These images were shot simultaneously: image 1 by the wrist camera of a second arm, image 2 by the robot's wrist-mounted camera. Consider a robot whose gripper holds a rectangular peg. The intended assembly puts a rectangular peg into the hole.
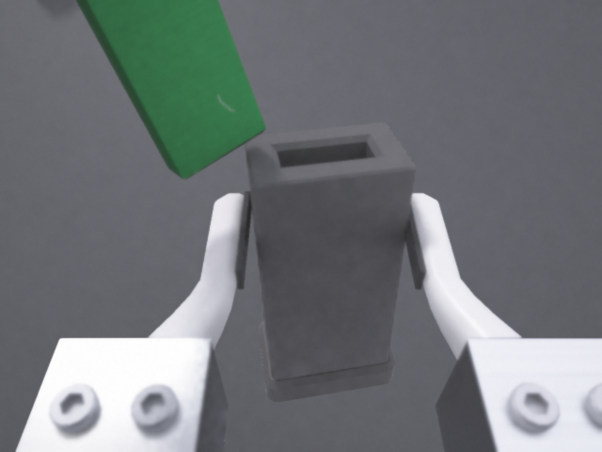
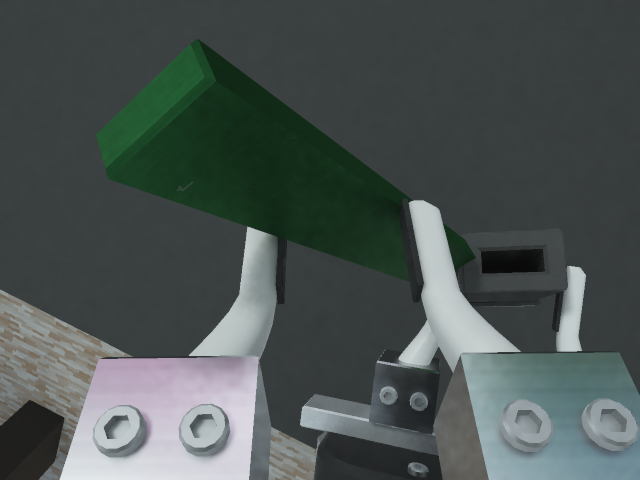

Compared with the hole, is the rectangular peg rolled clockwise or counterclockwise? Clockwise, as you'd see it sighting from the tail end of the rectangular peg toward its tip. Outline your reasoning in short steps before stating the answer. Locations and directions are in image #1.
Across its tip, its midline runs from [180, 175] to [255, 129]
Matched to the hole, that would run from [177, 166] to [261, 136]
So it's rolled about 27° counterclockwise
Answer: counterclockwise

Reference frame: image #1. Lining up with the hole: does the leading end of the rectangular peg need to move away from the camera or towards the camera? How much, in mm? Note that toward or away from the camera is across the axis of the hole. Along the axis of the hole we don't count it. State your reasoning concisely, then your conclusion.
Tip at [219, 151], hole at [325, 150]
Gap along the axis ≈ 1.9 mm
Pushed straight in, it lands at [220, 162]
Its miss has a component of 6.1 px towards the camera
Scale that way ≈ 3.28 px/mm
Offset = 6.1 / 3.28 = 1.9 mm
Answer: 1.9 mm away

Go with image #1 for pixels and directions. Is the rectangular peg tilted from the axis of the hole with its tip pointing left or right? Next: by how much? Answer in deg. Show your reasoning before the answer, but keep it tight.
Tip at [219, 151]
20 mm back along its center line: [156, 15]
If it were straight, that would be at [197, 7]
The difference has a component of 42.9 px left
At about 8.2 px/mm, that's 42.9 / 8.2 = 5.2 mm
Its tail end leans asin(5.2 / 20) = 15° that way, so its tip points right
Answer: 15 degrees right

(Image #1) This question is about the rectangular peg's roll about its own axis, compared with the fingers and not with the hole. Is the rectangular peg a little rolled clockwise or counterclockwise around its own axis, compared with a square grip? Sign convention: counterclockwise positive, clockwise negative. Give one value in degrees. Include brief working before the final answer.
Across its tip, its midline runs from [180, 175] to [255, 129]
Square in the fingers, that would run from [177, 167] to [261, 136]
So it's rolled about 26° counterclockwise
Answer: 26
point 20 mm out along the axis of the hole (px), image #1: [327, 14]
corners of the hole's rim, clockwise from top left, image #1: [276, 146], [366, 136], [377, 154], [281, 164]
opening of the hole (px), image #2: [512, 260]
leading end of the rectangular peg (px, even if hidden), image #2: [445, 264]
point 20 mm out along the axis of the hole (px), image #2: [523, 248]
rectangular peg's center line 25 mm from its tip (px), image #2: [412, 246]
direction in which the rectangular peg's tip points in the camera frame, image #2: [0.49, 0.19, 0.85]
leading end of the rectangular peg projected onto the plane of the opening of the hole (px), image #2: [446, 264]

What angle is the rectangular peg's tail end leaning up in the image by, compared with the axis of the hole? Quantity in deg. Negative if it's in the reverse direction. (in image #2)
2
